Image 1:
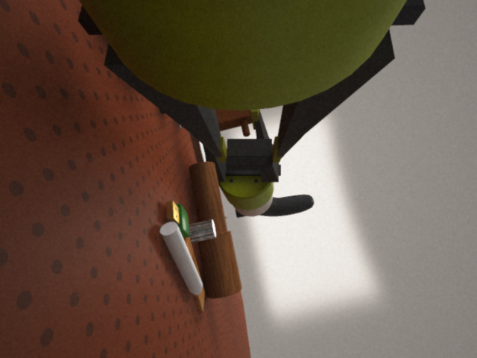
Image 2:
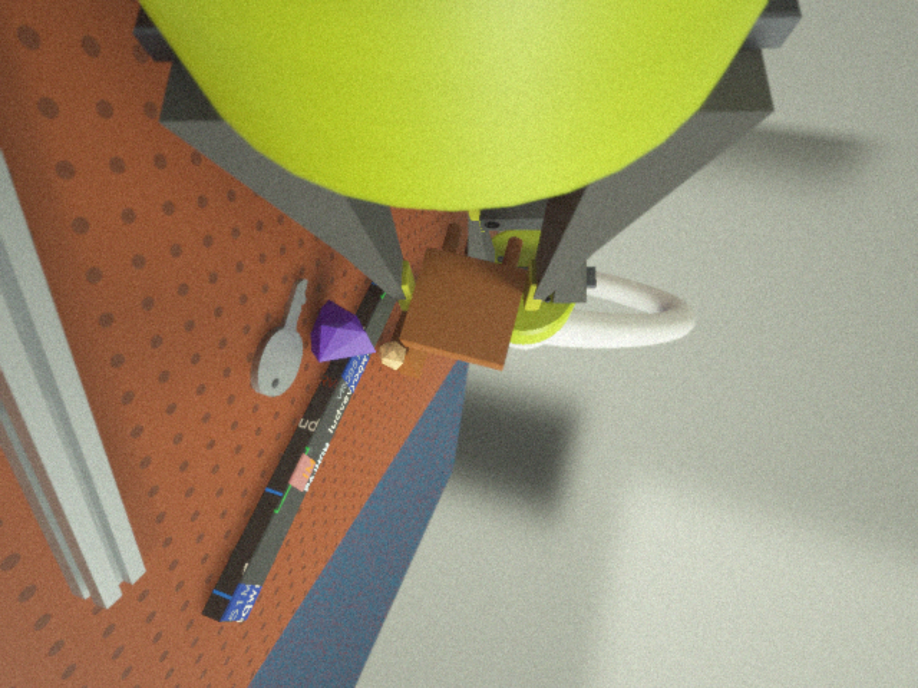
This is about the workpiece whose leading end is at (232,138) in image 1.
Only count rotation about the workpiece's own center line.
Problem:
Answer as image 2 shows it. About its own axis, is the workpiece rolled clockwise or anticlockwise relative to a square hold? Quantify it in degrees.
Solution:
1° anticlockwise

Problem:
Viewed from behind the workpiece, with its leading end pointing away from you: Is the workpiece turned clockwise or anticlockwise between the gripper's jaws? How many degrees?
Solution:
1° anticlockwise

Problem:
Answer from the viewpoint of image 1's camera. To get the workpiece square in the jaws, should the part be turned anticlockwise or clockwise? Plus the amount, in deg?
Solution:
1° anticlockwise
